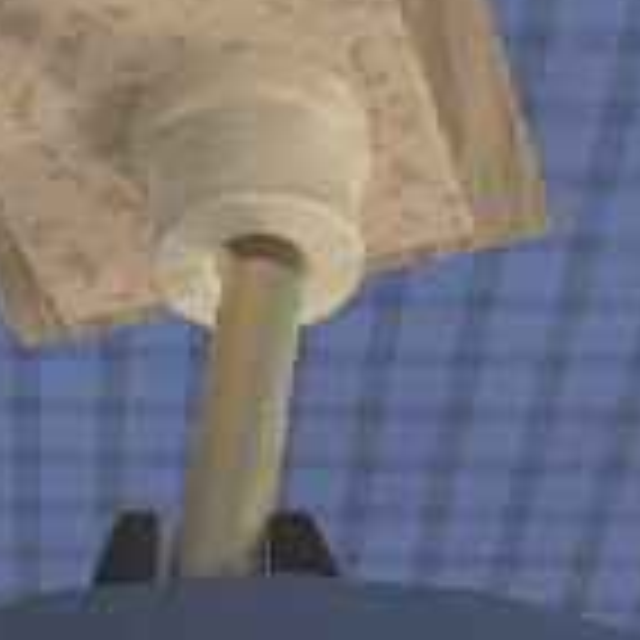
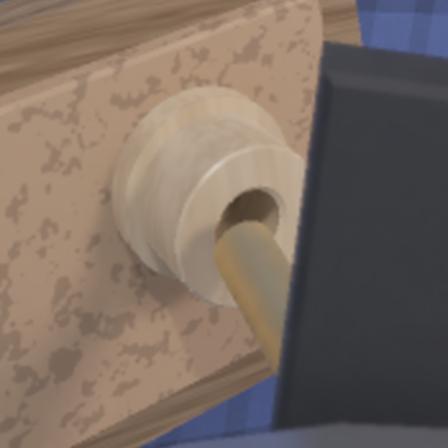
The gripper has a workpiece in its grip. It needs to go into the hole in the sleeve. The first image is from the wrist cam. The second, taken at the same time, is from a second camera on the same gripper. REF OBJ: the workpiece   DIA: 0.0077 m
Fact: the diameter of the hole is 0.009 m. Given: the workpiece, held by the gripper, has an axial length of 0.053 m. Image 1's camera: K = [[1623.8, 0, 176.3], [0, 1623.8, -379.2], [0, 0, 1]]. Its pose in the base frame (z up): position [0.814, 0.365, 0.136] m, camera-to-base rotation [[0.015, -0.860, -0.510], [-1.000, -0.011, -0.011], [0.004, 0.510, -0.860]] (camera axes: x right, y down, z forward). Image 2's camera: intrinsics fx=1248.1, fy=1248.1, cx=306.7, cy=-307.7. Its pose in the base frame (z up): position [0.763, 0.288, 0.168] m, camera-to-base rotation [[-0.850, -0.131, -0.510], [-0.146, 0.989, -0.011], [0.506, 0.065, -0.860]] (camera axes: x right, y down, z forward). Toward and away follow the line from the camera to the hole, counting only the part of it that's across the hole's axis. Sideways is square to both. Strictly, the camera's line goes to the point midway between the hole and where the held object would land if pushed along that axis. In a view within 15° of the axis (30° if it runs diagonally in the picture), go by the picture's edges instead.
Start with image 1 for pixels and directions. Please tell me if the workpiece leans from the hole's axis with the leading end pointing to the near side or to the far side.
far side

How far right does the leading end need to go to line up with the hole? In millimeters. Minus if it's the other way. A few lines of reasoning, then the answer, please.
Leading end at [262, 289], hole at [257, 268]
Gap along the axis ≈ 5.5 mm
Pushed straight in, it lands at [259, 240]
Its miss has a component of 3.8 px right
Scale that way ≈ 10.24 px/mm
Offset = 3.8 / 10.24 = 0.4 mm
=> -0.4

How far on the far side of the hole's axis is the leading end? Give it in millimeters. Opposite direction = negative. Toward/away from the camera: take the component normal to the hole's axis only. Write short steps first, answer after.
Image 1: leading end at [262, 289], hole at [257, 268]
Image 2: leading end at [242, 249], hole at [251, 227]
Let g be the gap along the axis, d the offset away from image 1's camera, and s the offset to the right in image 1
s ≈ 0.4 mm
In image 1 it looks 1.8 mm out along the axis: 0.79 g + 0.61 d = 1.8
In image 2 it looks 2.6 mm across the axis (down is positive): -0.68 d - 0.73 s = 2.6
Solving: g = 5.6 mm, d = -4.3 mm
=> -4.3

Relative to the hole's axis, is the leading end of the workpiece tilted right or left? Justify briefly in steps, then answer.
Leading end at [262, 289]
20 mm back along its center line: [230, 482]
If it were straight, that would be at [274, 495]
The difference has a component of 42.5 px left
At about 11.98 px/mm, that's 42.5 / 11.98 = 3.5 mm
Its back end leans asin(3.5 / 20) = 10° that way, so its leading end points right
=> right
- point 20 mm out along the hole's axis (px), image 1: [268, 463]
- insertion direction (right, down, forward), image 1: [0.00, -0.51, 0.86]
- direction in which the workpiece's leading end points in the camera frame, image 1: [0.18, -0.45, 0.88]
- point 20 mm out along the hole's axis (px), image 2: [333, 302]
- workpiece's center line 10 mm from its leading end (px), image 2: [275, 303]
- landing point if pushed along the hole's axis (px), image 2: [222, 229]

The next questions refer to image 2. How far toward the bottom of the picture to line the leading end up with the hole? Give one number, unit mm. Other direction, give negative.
-2.6
